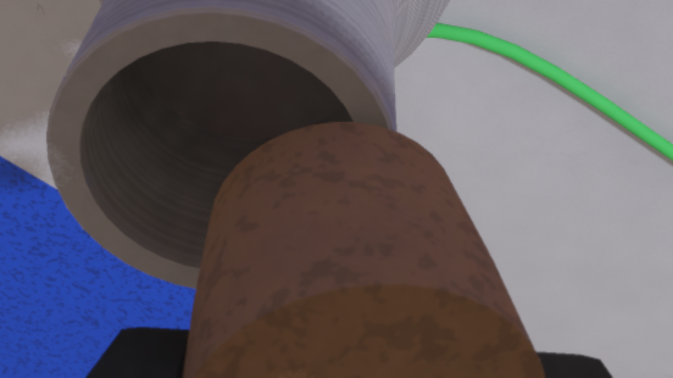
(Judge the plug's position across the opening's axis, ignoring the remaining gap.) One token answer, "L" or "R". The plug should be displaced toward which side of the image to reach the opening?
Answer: L
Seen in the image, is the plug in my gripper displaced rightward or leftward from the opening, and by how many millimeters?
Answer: Rightward, 11.8 mm
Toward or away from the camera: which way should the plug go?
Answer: Toward the camera
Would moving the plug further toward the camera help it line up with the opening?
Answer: Yes
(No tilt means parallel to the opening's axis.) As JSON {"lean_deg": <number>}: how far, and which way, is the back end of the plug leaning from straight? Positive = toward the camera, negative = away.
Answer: {"lean_deg": 2}
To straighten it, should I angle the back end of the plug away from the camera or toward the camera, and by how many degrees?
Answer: Away from the camera, 2 degrees
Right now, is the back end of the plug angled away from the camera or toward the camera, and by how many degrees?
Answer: Toward the camera, 2 degrees
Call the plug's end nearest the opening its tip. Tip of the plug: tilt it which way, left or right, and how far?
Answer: 7° to the right
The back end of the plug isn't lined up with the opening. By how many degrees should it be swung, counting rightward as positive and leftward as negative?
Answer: -7°
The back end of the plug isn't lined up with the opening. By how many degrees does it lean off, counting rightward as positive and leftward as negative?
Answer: +7°
